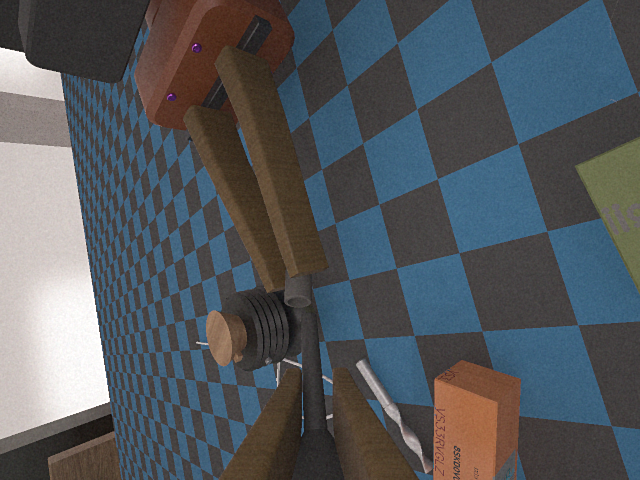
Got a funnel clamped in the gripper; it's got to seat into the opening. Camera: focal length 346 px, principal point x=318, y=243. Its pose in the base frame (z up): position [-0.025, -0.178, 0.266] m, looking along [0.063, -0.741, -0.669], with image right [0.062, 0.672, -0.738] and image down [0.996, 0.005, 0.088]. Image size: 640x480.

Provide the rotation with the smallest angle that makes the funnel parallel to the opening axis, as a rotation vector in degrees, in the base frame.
[2, -2, -2]
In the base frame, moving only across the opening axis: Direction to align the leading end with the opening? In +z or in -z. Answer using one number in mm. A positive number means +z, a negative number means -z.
1.5
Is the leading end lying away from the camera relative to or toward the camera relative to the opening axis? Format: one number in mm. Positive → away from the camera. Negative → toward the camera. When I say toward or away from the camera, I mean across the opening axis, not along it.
-4.7
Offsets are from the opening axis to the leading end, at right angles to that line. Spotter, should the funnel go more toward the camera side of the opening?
No
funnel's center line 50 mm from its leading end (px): x=316, y=446
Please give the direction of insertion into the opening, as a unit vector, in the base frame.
[-0.79, -0.43, -0.44]
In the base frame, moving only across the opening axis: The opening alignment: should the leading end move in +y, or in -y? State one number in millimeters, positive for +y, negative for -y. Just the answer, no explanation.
-6.1
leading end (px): x=308, y=315
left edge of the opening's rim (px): x=287, y=302
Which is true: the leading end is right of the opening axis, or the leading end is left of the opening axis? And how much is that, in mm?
right, 4.8 mm
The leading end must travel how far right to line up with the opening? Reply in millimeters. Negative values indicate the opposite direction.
-4.8
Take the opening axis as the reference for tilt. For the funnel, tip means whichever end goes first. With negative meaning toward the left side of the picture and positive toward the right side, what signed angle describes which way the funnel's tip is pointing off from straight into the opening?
-3.6°
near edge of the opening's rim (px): x=298, y=297
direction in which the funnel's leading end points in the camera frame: [-0.08, -0.82, 0.57]
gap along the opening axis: 8.7 mm
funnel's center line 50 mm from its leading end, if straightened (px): x=308, y=446
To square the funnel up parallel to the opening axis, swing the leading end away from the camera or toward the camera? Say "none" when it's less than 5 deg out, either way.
none
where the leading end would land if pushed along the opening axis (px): x=308, y=297
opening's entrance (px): x=298, y=302
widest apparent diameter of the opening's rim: 21 px
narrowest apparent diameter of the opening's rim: 9 px
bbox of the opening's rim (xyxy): [287, 297, 308, 306]
